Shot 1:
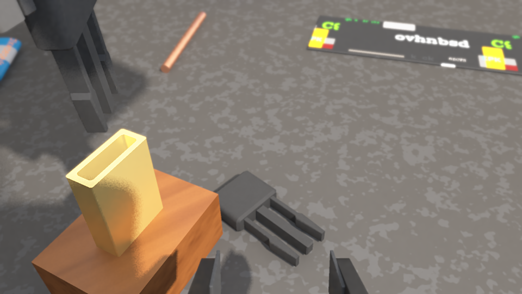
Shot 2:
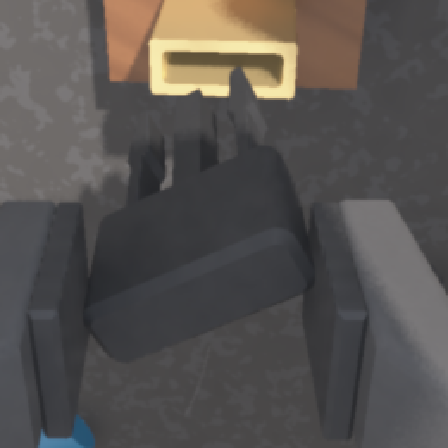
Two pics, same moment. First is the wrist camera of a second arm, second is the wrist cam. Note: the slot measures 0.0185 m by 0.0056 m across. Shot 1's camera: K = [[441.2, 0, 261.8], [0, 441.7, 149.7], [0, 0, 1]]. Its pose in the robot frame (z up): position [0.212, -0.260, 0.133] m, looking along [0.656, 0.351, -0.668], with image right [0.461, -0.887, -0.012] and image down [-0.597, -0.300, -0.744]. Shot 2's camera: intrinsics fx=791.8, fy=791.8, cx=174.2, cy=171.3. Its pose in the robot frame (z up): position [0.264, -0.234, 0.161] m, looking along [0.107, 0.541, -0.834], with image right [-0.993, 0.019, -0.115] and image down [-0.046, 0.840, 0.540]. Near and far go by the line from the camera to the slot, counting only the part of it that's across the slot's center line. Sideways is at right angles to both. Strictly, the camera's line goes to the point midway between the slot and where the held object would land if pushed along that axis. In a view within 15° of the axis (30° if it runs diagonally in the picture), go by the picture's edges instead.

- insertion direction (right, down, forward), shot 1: [0.01, 0.74, 0.67]
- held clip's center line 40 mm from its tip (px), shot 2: (196, 292)
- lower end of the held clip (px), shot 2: (196, 106)
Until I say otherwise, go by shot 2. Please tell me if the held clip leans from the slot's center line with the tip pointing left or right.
left
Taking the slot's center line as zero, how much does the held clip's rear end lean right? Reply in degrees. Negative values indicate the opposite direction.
5
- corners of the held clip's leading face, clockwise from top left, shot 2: (136, 117), (240, 65), (256, 95), (154, 144)
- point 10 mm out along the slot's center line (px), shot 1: (98, 127)
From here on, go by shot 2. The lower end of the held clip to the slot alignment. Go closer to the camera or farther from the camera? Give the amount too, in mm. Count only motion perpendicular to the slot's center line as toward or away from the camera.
farther, 0.6 mm
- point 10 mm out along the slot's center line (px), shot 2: (217, 99)
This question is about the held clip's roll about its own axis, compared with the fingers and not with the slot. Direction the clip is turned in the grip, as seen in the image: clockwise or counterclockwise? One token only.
counterclockwise
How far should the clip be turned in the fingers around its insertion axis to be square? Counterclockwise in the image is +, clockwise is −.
-28°
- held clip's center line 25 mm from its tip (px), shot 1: (71, 22)
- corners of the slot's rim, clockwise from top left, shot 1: (75, 174), (122, 133), (137, 139), (91, 181)
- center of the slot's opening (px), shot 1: (107, 156)
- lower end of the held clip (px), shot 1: (104, 110)
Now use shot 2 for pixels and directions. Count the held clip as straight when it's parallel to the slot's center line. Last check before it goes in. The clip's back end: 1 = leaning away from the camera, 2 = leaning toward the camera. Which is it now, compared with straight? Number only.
2
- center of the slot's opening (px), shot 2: (222, 69)
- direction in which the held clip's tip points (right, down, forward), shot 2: [0.02, -0.50, 0.86]
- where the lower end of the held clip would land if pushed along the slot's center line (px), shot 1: (117, 151)
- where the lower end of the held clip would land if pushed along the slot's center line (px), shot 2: (204, 62)
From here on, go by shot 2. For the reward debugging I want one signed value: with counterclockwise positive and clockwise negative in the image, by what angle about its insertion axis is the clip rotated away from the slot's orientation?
28°
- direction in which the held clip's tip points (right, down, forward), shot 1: [0.02, 0.67, 0.74]
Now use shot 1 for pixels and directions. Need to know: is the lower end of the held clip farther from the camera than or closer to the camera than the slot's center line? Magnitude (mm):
farther, 0.8 mm
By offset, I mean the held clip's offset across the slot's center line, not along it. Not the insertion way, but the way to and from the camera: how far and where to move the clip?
0.8 mm closer to the camera
